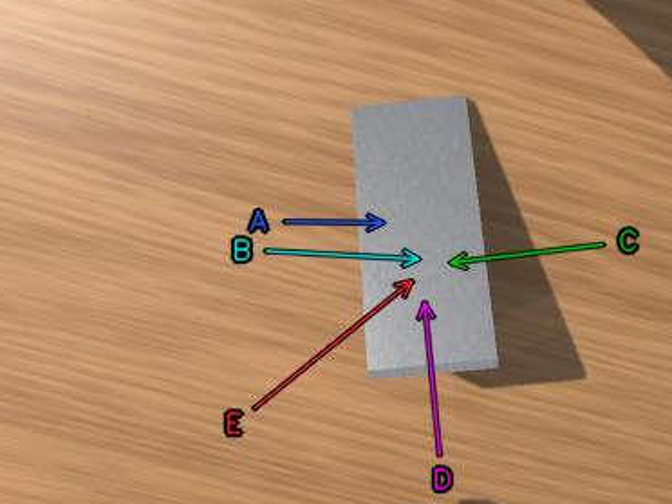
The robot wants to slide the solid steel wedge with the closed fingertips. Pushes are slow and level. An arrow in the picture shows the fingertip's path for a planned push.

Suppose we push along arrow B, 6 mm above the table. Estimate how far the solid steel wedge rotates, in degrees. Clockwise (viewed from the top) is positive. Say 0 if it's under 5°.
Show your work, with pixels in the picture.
The push goes from (265, 250) to (418, 259).
In the picture, it goes mostly right.
The center of mass is at (423, 259).
The push's line passes through the center of mass.
Pushing right, through the center of mass, slides it with almost no turn.
Answer: 0
